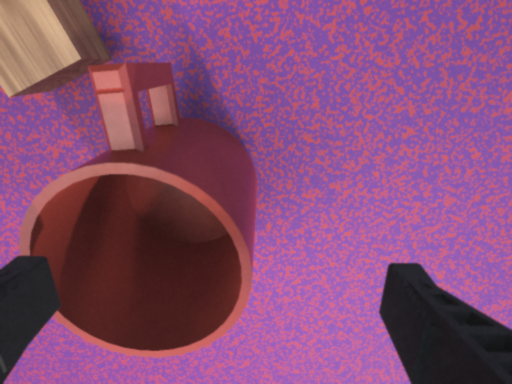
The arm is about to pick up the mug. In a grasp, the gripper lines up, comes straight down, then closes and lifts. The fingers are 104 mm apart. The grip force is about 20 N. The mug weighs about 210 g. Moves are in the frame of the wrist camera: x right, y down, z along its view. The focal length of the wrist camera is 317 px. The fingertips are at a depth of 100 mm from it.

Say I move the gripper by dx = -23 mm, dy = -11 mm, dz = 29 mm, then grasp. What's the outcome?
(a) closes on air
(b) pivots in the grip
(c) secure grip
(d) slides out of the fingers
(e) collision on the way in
c

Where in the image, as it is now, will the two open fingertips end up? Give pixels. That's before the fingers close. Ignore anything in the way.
[44, 234] and [297, 239]

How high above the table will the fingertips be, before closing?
63 mm
